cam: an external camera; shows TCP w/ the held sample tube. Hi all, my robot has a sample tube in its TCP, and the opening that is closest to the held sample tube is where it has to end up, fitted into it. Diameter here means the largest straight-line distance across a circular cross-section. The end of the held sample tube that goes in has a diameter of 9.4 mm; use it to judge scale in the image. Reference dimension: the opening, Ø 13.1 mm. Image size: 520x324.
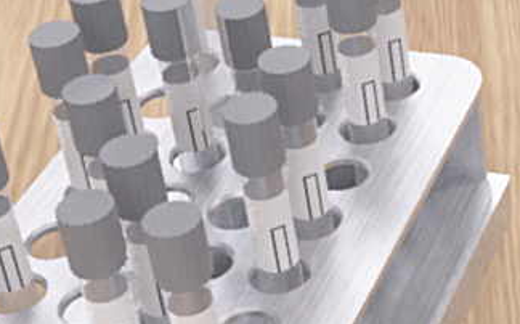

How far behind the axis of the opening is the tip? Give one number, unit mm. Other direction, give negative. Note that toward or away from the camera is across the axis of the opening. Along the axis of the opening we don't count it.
-1.6
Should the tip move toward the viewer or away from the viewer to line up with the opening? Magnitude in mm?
Away, 1.6 mm
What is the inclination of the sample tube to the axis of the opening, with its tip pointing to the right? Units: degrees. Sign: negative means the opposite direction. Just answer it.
0
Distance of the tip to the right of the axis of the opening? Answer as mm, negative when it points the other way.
0.5
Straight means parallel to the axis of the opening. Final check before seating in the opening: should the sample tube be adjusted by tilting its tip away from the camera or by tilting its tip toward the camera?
It should be adjusted by tilting its tip 5° away from the camera.
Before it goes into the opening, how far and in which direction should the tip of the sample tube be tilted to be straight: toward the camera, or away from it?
5° away from the camera
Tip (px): (223, 127)
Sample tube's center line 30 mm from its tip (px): (199, 10)
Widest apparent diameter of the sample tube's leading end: 38 px
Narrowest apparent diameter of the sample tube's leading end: 18 px
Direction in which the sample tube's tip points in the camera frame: [0.09, 0.86, 0.50]
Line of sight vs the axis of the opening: 53°
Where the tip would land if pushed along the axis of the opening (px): (240, 214)
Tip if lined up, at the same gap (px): (219, 124)
